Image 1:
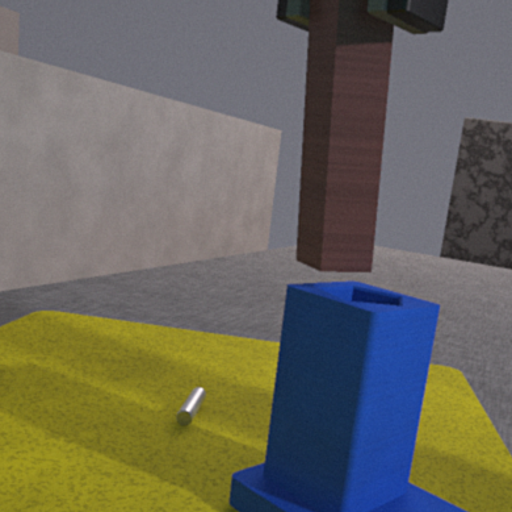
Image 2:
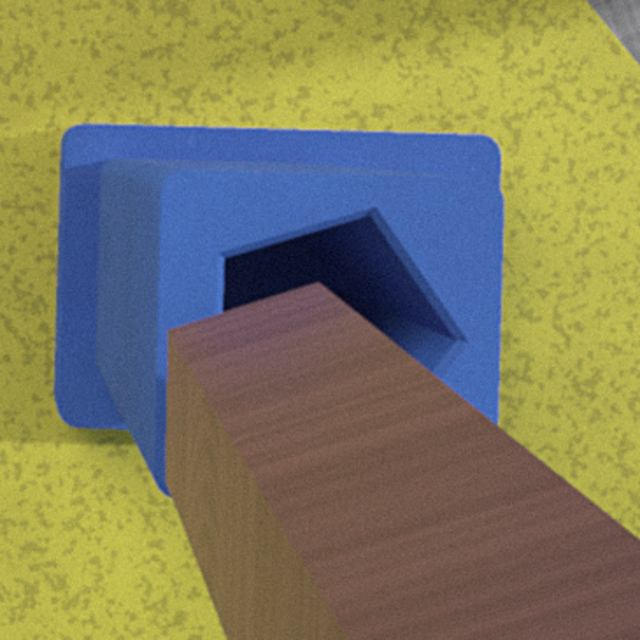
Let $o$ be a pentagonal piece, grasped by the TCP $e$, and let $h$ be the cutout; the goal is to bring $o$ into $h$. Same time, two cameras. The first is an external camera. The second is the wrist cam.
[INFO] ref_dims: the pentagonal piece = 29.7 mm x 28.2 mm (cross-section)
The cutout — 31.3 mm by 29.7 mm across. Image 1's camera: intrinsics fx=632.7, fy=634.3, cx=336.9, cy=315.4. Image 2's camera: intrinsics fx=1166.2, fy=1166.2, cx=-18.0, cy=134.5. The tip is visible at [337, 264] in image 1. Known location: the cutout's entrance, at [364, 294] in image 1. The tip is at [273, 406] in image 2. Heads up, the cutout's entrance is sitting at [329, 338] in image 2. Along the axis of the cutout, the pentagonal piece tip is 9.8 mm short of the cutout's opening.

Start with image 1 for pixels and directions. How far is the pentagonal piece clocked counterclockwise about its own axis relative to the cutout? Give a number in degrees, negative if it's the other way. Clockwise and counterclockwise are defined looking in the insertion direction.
1.6

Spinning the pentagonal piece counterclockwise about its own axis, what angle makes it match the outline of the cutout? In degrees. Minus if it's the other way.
-1.6

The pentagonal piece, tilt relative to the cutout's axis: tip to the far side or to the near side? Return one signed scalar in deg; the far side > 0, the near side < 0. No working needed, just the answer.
4.6

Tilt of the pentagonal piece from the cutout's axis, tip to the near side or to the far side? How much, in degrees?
Far side, 4.6°

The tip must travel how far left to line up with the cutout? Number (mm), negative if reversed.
-11.3

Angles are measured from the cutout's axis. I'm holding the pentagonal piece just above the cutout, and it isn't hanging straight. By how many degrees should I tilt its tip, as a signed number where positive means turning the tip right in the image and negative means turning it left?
-3.6°

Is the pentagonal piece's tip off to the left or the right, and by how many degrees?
The right, 3.6°

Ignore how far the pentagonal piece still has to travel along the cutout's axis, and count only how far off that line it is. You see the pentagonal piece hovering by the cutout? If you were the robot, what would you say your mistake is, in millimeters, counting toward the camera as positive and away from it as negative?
-0.7 mm

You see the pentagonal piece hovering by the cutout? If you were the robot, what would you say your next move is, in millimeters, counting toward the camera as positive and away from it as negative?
+0.7 mm
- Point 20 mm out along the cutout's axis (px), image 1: [372, 241]
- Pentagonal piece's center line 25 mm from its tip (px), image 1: [343, 195]
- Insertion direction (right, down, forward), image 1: [-0.14, 0.97, 0.21]
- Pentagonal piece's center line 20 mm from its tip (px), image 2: [323, 472]
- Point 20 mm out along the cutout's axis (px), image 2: [383, 370]
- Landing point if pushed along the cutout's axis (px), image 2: [254, 388]
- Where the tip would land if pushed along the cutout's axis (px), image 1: [334, 290]
